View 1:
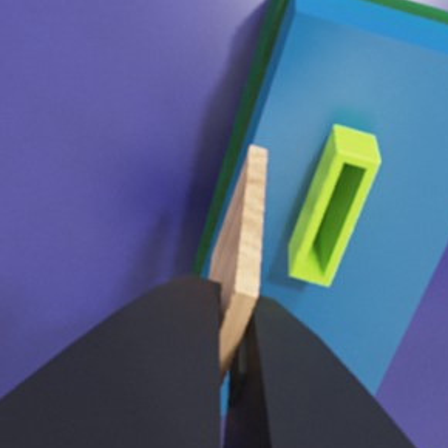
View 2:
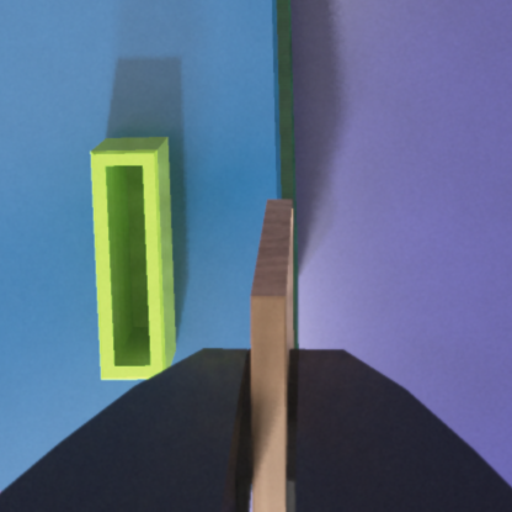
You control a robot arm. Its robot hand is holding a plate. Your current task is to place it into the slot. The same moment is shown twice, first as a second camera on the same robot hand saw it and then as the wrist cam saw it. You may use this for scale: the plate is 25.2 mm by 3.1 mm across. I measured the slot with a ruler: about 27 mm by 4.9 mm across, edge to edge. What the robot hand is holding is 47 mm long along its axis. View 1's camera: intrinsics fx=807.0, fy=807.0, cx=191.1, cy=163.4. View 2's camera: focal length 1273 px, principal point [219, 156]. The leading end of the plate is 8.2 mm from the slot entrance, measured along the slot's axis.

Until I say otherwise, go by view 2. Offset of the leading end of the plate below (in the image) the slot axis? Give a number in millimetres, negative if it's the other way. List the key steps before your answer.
Tip at [280, 298], slot at [128, 266]
Gap along the axis ≈ 8.2 mm
Pushed straight in, it lands at [281, 282]
Its miss has a component of 13.4 px down in the image
Scale that way ≈ 7.45 px/mm
Offset = 13.4 / 7.45 = 1.8 mm
=> +1.8

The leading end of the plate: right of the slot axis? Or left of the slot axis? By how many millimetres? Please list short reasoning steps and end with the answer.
Tip at [280, 298], slot at [128, 266]
Gap along the axis ≈ 8.2 mm
Pushed straight in, it lands at [281, 282]
Its miss has a component of 153.4 px right
Scale that way ≈ 7.59 px/mm
Offset = 153.4 / 7.59 = 20.2 mm
=> 20.2 mm right
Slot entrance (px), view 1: [332, 221]
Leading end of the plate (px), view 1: [238, 203]
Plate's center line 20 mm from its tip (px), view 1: [232, 259]
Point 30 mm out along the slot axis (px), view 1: [341, 309]
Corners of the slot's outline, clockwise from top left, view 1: [343, 161], [367, 168], [323, 278], [300, 271]
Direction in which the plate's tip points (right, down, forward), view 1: [0.11, -0.43, 0.90]
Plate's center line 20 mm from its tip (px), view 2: [276, 346]
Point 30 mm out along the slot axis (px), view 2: [90, 331]
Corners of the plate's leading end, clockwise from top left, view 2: [267, 199], [292, 199], [293, 396], [268, 396]
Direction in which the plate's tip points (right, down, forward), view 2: [0.07, -0.15, 0.99]
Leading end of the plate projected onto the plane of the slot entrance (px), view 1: [241, 184]
